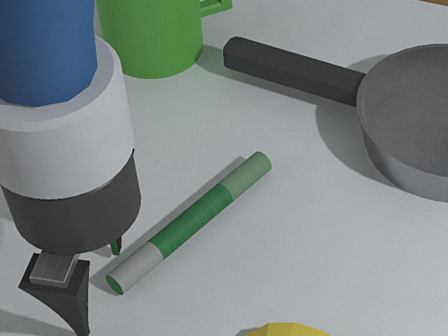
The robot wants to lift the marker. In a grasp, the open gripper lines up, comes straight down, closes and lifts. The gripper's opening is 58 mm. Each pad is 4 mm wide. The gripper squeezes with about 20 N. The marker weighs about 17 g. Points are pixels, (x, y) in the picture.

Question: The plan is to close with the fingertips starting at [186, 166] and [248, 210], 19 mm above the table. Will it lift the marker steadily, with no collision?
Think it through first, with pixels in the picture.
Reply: Way in: clear.
Between the pads: nothing. They close 3 mm short of it.
Answer: No.
